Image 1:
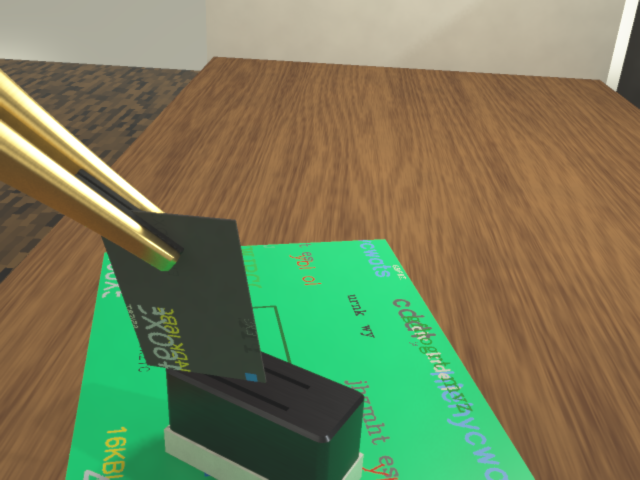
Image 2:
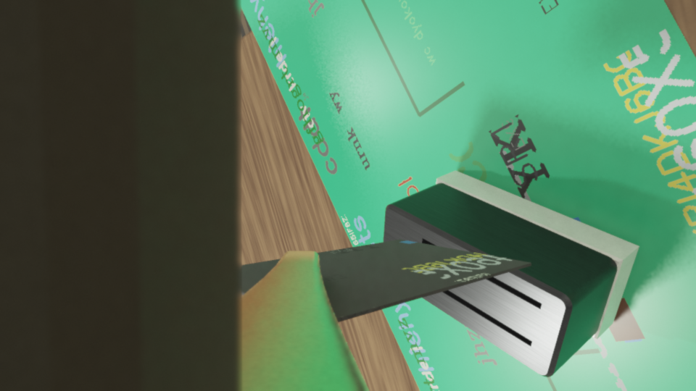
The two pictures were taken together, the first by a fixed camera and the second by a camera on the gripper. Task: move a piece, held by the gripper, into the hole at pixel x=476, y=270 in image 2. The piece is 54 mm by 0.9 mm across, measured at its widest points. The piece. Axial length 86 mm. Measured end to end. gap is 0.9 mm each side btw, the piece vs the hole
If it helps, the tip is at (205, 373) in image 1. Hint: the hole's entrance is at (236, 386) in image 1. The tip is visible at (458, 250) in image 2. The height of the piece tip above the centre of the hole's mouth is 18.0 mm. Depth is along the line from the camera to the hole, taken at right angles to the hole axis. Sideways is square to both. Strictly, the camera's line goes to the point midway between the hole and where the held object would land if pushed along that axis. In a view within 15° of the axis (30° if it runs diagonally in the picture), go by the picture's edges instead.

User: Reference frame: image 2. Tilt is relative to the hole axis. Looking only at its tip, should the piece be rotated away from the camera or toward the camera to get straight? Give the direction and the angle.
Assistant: Toward the camera, 11.1°

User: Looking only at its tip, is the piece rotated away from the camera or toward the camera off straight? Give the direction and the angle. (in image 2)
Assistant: Away from the camera, 11.1°

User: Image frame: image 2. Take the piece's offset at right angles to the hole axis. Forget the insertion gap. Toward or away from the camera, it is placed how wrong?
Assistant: Too much toward the camera

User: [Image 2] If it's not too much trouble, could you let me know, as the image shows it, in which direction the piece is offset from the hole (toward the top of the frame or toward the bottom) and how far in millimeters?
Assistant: Toward the top of the frame, 9 mm

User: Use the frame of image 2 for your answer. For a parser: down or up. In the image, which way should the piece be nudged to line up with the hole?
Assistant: down

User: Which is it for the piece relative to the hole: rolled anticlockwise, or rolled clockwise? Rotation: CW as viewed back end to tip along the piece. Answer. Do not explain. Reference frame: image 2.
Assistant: anticlockwise

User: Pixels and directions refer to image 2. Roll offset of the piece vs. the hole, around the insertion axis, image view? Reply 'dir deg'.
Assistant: ccw 17.1

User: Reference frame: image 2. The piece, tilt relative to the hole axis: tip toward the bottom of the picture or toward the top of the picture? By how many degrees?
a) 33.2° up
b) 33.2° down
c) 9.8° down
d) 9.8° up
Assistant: c

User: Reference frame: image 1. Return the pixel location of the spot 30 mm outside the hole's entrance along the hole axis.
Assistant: (236, 331)

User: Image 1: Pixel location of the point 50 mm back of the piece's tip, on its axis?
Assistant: (182, 288)

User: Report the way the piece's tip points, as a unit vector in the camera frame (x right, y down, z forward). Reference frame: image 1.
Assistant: [0.07, 0.77, 0.64]

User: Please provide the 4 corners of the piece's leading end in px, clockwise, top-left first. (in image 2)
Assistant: (402, 239), (527, 261), (527, 264), (402, 242)

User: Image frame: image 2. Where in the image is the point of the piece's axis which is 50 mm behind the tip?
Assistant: (356, 272)

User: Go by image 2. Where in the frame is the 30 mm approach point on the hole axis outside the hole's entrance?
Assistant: (425, 302)

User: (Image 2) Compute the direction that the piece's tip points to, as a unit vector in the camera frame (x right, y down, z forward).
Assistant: [0.73, -0.05, 0.69]

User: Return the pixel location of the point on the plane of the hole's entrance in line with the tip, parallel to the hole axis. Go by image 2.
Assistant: (488, 233)

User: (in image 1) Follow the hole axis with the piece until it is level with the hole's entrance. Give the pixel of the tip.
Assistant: (206, 406)

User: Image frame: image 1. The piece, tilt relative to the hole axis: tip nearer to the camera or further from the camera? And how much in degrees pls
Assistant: further, 12.1°

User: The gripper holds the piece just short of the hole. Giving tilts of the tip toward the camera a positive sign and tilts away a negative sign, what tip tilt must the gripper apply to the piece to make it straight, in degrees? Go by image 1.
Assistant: +12.1°

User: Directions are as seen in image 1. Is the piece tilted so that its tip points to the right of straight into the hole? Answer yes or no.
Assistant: yes

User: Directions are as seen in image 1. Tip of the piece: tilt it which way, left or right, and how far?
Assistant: 8.5° to the left
